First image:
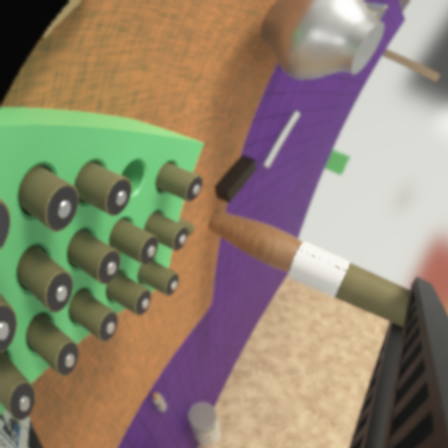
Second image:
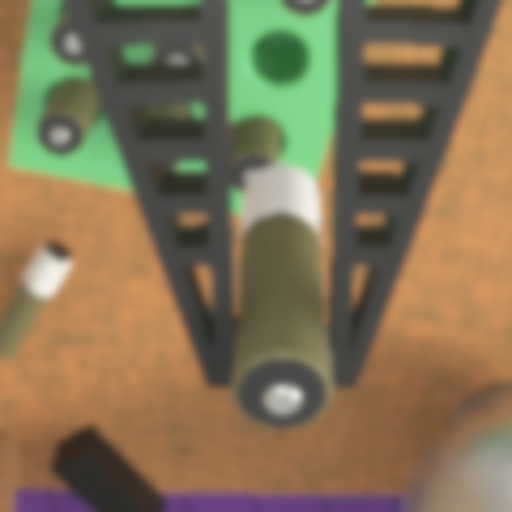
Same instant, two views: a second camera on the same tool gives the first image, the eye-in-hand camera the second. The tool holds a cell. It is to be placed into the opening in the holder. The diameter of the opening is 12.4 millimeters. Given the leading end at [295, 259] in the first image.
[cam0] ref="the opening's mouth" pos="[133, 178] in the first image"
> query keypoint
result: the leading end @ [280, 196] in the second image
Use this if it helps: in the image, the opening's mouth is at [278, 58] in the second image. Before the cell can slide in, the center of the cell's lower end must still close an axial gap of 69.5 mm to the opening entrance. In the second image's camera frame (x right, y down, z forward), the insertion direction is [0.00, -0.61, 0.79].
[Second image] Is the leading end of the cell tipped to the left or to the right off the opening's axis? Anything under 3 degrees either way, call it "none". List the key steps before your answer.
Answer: Leading end at [280, 196]
30 mm back along its center line: [281, 317]
If it were straight, that would be at [281, 317]
The difference has a component of 0.0 px to the right
At about 8.6 px/mm, that's 0.0 / 8.6 = 0.0 mm
Its tail end leans asin(0.0 / 30) = 0° that way
Answer: none

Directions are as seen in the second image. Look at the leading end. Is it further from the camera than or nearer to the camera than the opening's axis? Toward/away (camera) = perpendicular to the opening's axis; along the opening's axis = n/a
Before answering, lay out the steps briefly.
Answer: The second image: leading end at [280, 196], opening at [278, 58]
The first image: leading end at [295, 259], opening at [133, 178]
Let g be the gap along the axis, d the offset away from the second image's camera, and s the offset to the right in the second image
s ≈ 0.2 mm
In the second image it looks 19.6 mm out along the axis: 0.34 g + 0.94 d = 19.6
In the first image it looks 47.6 mm out along the axis: 0.72 g + 0.59 d - 0.36 s = 47.6
Solving: g = 69.8 mm, d = -4.4 mm
Answer: nearer

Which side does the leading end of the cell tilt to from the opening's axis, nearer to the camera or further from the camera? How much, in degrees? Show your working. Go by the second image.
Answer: If it were straight, the cell would be seen about 28° from end-on
It's seen about 28° from end-on
Its tail end leans 28 - 28 = 0°
Answer: 0 degrees

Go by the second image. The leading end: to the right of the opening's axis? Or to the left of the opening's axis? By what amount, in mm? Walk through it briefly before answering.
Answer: Leading end at [280, 196], opening at [278, 58]
Gap along the axis ≈ 69.5 mm
Pushed straight in, it lands at [278, 41]
Its miss has a component of 0.7 px to the right
Scale that way ≈ 4.82 px/mm
Offset = 0.7 / 4.82 = 0.1 mm
Answer: right, 0.1 mm

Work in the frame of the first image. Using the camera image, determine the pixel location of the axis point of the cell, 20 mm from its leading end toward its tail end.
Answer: [361, 288]

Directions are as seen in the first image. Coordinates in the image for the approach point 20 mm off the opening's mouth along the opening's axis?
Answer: [170, 195]

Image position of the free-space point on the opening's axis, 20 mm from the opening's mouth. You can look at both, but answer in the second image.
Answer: [278, 94]

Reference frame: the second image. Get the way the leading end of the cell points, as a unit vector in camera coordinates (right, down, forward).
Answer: [0.00, -0.61, 0.79]

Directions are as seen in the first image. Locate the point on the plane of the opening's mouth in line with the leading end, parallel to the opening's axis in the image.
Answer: [125, 181]
